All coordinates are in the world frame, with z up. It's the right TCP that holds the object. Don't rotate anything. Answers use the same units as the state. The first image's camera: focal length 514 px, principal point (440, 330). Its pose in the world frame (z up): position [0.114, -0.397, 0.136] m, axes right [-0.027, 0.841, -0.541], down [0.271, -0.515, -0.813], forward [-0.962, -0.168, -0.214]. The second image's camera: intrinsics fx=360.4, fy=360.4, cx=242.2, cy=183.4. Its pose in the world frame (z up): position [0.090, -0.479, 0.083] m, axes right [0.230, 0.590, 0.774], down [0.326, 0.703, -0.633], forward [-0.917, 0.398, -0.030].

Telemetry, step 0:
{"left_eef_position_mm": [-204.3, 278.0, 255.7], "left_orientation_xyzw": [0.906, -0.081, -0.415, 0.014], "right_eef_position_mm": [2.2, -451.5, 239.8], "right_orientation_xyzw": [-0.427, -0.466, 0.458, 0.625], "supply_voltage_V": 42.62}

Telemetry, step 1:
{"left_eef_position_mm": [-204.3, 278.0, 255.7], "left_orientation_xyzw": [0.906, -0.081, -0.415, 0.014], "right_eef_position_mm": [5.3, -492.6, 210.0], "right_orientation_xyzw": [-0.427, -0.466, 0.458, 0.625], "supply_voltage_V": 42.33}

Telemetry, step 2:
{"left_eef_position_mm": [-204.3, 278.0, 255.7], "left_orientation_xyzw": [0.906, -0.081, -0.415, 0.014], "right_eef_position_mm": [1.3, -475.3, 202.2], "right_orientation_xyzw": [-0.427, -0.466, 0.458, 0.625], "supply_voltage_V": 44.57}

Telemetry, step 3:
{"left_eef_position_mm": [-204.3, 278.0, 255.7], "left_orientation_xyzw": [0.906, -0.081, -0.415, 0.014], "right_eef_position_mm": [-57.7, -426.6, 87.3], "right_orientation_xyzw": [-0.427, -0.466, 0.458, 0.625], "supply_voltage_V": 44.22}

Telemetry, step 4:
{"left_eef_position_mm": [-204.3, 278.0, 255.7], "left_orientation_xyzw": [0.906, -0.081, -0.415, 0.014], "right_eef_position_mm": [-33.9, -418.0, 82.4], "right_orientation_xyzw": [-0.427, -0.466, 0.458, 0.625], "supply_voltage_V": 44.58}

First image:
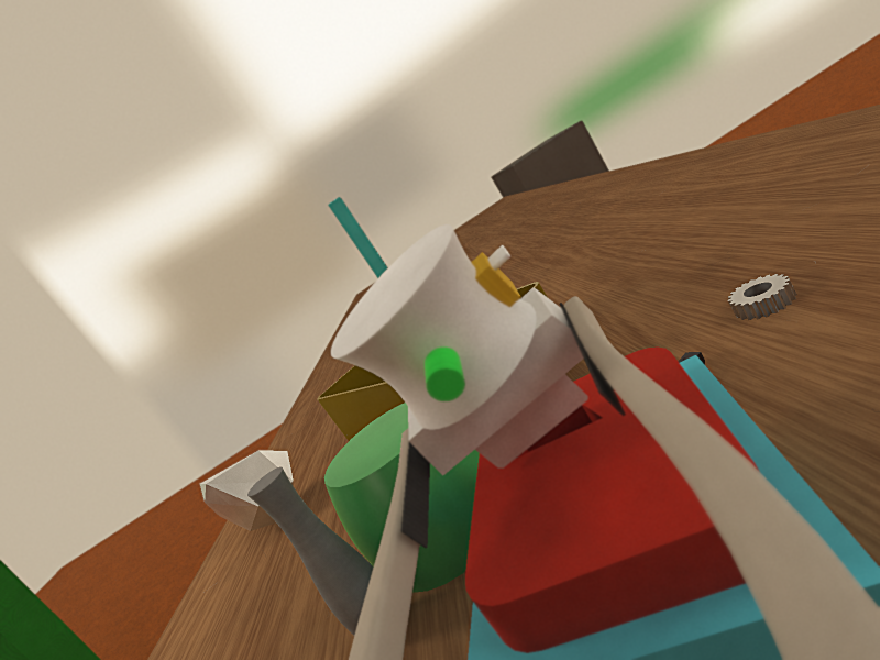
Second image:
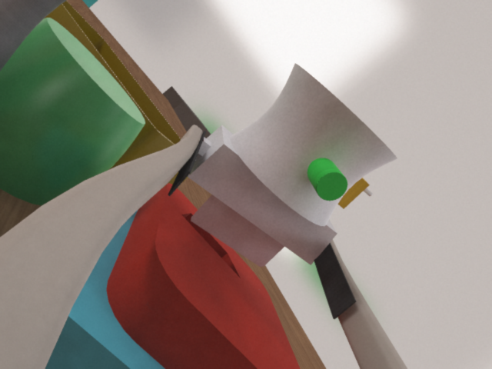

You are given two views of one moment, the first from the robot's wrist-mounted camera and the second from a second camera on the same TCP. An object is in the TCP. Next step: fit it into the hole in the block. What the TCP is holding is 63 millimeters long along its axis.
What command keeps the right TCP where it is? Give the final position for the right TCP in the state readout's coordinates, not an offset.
[-33.9, -418.0, 82.4]
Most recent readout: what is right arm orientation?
[-0.427, -0.466, 0.458, 0.625]
